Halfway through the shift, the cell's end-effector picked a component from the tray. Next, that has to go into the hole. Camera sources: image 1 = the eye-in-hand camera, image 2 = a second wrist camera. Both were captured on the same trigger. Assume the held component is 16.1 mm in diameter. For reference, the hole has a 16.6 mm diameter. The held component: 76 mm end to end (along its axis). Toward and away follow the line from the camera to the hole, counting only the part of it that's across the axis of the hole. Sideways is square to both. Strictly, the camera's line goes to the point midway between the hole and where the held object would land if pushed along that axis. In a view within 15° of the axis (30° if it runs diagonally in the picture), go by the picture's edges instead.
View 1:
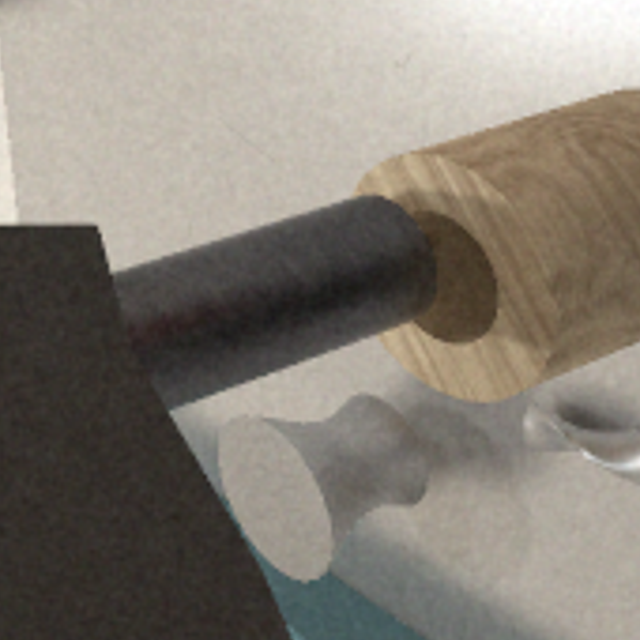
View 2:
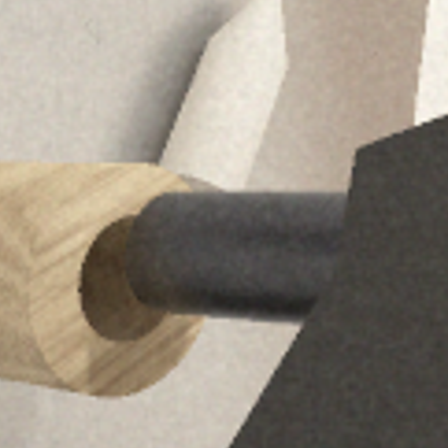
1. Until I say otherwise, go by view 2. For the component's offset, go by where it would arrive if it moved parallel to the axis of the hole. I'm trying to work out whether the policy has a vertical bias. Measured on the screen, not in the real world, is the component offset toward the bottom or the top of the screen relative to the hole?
Top

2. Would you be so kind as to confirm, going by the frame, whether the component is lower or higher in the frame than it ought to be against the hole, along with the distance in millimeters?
Higher, 3.9 mm

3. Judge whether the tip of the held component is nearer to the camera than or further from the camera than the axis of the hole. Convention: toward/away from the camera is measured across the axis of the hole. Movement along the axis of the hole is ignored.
Further
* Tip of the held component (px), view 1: (392, 255)
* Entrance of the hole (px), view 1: (438, 277)
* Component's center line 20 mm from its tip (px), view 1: (257, 301)
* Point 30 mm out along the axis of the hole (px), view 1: (234, 350)
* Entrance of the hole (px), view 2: (131, 277)
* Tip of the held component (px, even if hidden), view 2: (167, 251)
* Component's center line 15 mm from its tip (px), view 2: (248, 254)
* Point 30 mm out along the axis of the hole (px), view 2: (302, 294)
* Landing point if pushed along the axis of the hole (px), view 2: (151, 249)
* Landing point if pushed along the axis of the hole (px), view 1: (411, 248)
